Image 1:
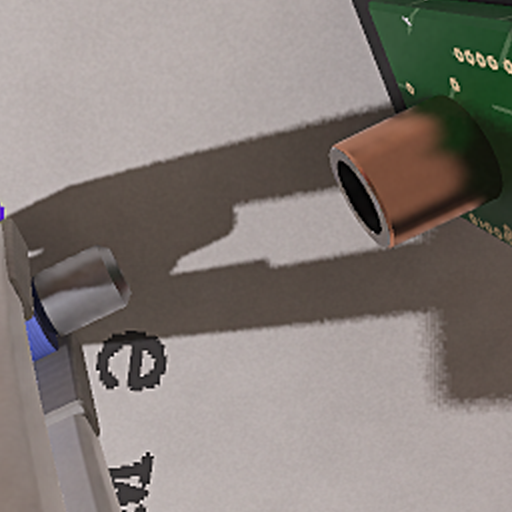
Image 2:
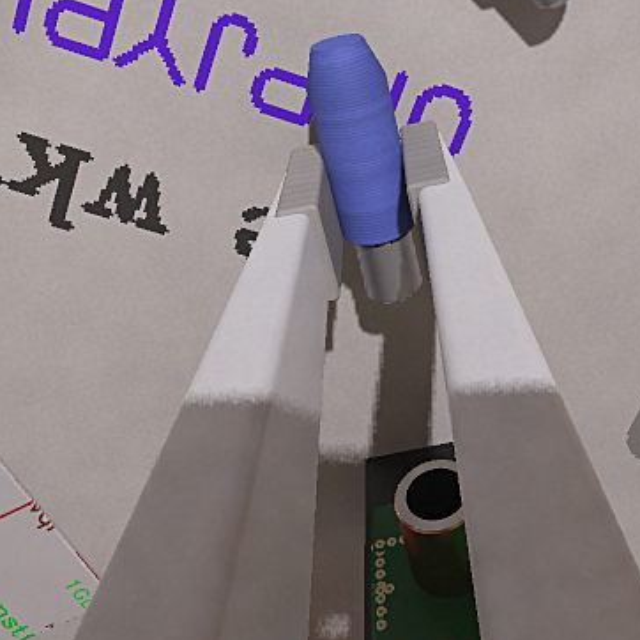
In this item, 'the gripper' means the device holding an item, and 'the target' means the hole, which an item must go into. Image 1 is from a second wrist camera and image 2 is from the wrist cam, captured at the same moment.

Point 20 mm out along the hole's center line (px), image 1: (222, 262)
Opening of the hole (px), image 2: (436, 493)
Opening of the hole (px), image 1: (358, 197)
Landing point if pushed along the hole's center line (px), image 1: (323, 173)
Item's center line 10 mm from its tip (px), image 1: (62, 298)
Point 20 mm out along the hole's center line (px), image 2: (414, 401)
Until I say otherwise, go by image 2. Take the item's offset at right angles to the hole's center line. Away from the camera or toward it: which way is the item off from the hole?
away
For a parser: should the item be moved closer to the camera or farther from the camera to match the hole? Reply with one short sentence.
It should be moved closer to the camera.
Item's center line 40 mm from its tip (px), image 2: (347, 87)
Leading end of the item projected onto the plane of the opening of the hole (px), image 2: (429, 438)
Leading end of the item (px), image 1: (120, 270)
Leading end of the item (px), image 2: (395, 292)
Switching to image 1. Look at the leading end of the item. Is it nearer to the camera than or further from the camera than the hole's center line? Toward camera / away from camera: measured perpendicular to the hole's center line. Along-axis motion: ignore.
Further
